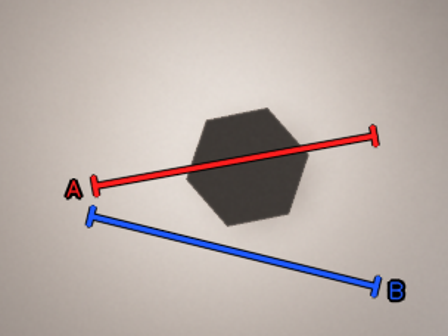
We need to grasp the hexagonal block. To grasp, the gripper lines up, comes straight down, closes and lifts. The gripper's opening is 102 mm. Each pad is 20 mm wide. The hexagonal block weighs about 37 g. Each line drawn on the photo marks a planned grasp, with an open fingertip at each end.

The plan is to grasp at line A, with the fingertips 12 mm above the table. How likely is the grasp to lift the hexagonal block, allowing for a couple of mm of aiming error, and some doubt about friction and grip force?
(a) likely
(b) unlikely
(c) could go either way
a
